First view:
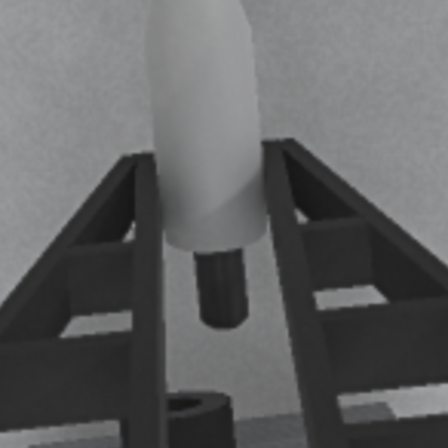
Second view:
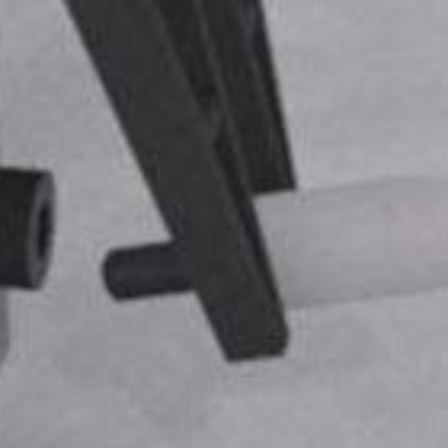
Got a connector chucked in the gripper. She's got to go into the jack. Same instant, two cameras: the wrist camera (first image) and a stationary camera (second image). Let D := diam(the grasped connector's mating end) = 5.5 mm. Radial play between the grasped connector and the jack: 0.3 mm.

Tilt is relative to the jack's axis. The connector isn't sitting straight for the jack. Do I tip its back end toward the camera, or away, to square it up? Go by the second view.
Away

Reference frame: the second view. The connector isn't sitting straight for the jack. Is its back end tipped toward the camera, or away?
Toward

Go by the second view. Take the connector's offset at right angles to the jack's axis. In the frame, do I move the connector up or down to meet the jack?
up

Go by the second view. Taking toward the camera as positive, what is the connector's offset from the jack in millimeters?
5 mm

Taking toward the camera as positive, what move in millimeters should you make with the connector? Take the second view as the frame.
-5 mm

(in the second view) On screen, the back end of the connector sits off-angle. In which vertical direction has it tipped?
Up
